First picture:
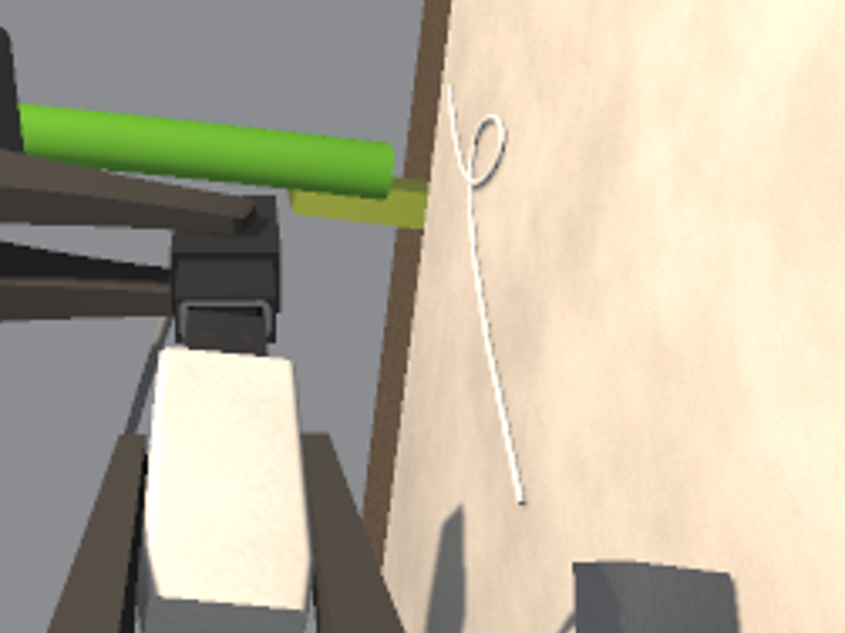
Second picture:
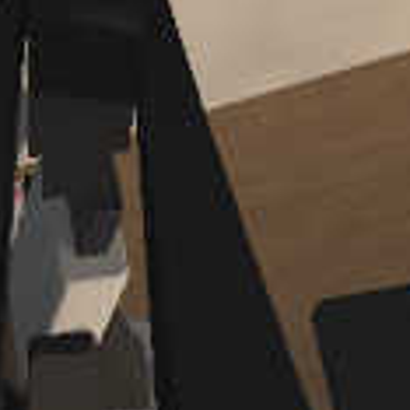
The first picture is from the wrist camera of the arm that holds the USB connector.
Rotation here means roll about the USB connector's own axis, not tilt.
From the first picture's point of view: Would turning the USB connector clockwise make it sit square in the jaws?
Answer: No
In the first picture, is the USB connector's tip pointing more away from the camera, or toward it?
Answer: Away
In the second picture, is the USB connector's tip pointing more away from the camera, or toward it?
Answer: Toward
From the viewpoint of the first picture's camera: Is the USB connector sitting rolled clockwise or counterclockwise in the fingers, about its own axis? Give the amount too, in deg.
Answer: Clockwise, 7°
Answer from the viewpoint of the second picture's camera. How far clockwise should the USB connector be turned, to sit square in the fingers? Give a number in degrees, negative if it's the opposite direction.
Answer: 7
